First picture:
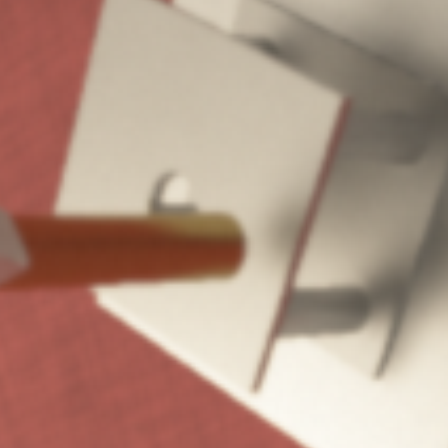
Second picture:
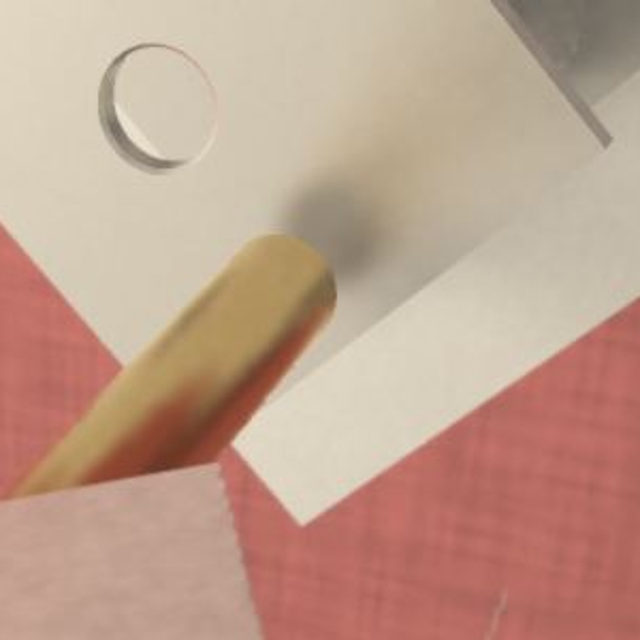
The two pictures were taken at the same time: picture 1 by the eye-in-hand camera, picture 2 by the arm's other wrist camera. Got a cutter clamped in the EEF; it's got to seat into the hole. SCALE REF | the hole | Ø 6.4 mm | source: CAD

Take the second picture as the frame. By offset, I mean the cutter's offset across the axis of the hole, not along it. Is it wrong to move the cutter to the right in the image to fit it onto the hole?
Yes
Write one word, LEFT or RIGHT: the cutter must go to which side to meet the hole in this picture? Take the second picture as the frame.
LEFT
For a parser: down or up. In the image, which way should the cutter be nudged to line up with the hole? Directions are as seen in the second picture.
up
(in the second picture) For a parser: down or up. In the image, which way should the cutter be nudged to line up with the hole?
up
